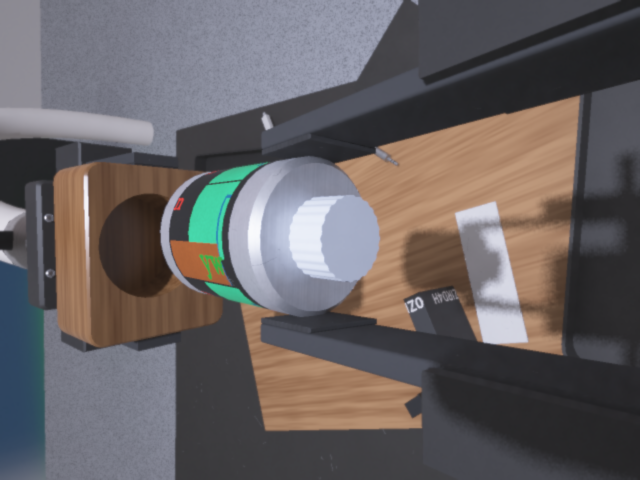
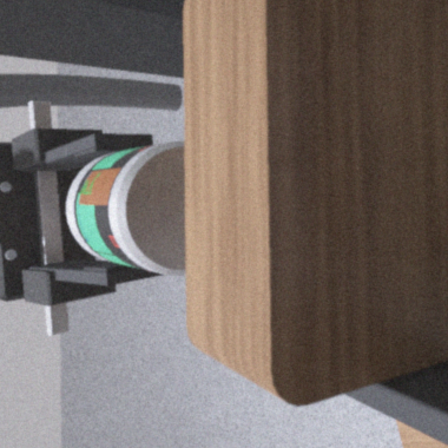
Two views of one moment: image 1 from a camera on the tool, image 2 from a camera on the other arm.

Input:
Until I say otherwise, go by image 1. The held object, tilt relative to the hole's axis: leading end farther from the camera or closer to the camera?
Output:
Farther

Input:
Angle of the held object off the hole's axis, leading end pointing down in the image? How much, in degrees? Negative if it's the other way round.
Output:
0

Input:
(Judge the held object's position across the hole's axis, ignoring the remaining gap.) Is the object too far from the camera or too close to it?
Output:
Too close to the camera, by 6.6 mm.
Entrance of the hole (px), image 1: [152, 245]
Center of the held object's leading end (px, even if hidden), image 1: [217, 233]
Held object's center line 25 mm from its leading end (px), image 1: [256, 234]
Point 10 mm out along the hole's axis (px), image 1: [163, 246]
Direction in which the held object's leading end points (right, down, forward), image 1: [-0.68, -0.03, 0.73]
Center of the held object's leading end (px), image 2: [188, 208]
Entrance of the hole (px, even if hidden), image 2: [300, 182]
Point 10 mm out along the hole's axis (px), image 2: [280, 183]
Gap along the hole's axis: 60.3 mm
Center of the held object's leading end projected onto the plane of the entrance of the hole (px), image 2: [279, 211]
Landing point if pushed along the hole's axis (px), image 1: [140, 231]

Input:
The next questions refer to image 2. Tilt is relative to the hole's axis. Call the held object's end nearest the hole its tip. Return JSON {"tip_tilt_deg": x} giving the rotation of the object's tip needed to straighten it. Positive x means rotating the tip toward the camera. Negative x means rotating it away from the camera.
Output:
{"tip_tilt_deg": 6}

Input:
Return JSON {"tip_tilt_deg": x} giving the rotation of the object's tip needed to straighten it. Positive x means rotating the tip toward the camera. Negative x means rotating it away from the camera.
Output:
{"tip_tilt_deg": 6}
